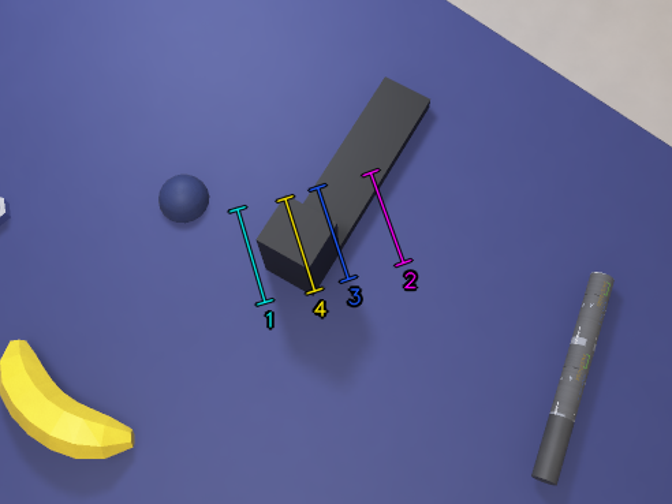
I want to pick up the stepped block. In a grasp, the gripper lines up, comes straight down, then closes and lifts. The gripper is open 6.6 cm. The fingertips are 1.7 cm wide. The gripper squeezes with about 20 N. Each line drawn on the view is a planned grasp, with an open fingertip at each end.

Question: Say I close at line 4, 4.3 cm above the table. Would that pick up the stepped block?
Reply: Yes.
